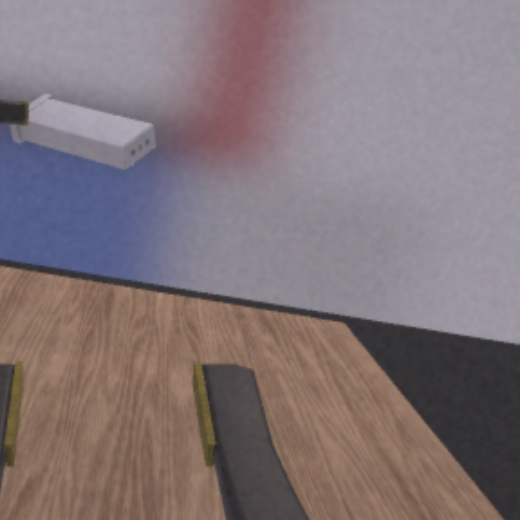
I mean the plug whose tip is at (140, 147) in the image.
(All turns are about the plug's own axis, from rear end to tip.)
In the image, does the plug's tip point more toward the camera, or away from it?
Toward
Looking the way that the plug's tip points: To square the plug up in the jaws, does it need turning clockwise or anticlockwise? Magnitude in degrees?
Anticlockwise, 29°
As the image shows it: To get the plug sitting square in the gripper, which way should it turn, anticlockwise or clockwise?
Clockwise
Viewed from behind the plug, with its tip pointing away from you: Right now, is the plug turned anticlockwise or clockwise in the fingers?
Clockwise
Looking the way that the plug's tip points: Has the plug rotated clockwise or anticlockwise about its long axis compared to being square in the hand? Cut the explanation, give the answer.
Clockwise
